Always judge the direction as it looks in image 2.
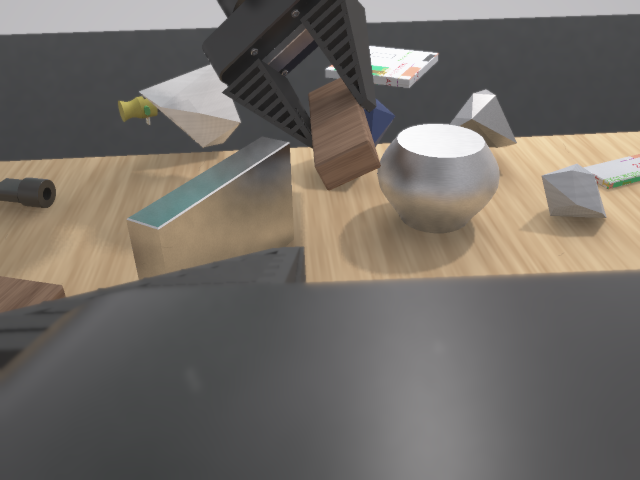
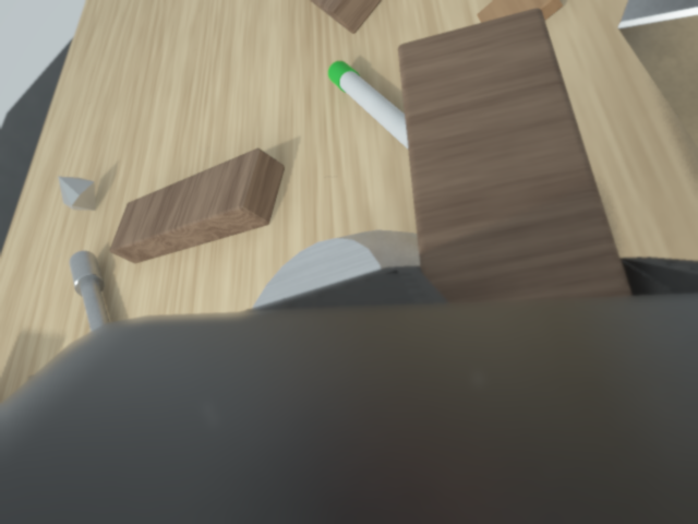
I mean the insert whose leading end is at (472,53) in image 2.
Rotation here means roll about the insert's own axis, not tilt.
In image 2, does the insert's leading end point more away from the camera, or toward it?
away
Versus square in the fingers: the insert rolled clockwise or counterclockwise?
counterclockwise
